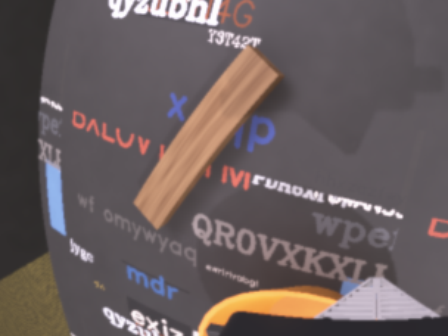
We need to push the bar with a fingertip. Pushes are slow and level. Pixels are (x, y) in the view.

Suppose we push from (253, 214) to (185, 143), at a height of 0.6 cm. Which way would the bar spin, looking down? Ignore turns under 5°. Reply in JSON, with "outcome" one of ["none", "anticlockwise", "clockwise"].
{"outcome": "clockwise"}
